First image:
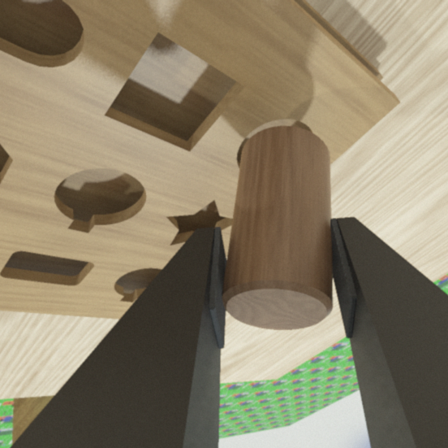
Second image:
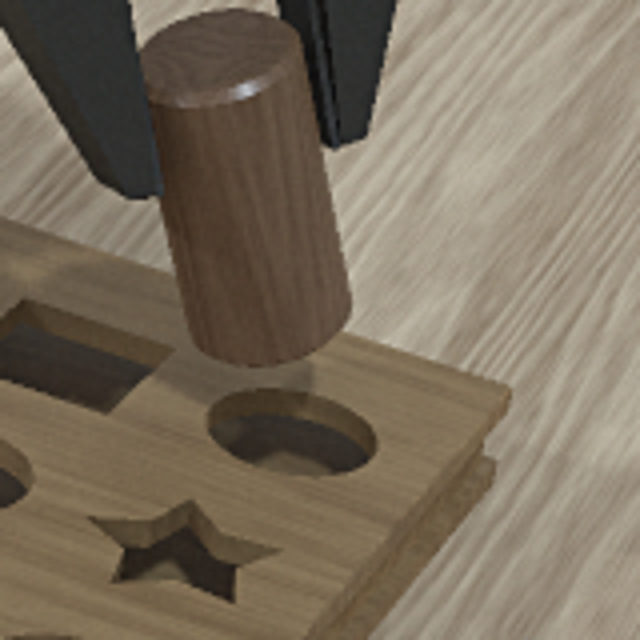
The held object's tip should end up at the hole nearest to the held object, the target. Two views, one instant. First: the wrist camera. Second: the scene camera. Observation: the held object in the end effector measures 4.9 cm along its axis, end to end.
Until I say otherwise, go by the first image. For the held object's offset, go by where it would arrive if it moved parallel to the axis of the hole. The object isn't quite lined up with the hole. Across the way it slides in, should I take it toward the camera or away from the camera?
away

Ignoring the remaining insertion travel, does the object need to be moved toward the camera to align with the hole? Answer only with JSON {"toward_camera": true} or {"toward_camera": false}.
{"toward_camera": false}

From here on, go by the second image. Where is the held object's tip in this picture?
(272, 322)

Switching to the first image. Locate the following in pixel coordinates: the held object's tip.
(286, 156)

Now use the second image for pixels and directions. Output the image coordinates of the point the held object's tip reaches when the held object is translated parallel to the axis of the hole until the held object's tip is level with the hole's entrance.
(259, 396)

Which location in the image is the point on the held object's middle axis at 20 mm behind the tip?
(249, 215)

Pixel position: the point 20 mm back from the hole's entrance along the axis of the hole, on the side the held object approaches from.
(311, 318)

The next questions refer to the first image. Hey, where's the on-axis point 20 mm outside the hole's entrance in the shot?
(295, 197)

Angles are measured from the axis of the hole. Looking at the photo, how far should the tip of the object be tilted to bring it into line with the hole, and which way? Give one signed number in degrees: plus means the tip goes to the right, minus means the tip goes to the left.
-19°

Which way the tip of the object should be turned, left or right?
It should be turned to the left.

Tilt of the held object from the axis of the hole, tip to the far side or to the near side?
far side

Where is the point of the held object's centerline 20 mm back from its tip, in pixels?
(282, 211)

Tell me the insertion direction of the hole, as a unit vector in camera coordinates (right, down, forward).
[-0.29, -0.81, 0.51]

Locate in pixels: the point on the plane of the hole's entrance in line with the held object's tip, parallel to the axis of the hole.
(273, 127)

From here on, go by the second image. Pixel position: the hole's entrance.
(291, 432)

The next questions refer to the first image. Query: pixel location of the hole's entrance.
(276, 152)
